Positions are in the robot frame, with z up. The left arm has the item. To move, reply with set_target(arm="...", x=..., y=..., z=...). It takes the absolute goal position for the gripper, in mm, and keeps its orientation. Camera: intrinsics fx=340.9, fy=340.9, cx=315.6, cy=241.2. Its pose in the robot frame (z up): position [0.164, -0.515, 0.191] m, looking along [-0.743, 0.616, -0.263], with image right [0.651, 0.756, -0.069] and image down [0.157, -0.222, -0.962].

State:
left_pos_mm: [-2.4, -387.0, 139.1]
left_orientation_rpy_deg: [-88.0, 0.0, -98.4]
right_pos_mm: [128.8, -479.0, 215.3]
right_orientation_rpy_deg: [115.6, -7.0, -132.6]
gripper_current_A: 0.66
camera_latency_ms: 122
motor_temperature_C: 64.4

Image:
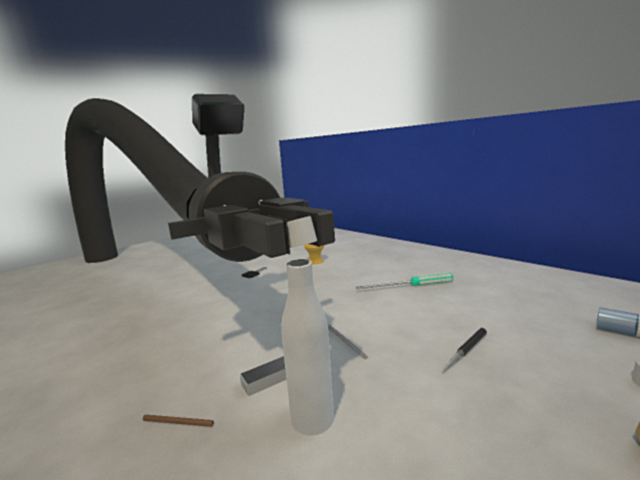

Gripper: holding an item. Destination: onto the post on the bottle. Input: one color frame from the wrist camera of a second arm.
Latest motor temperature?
64.4 C

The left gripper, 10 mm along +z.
set_target(arm="left", x=-2.4, y=-387.0, z=149.1)
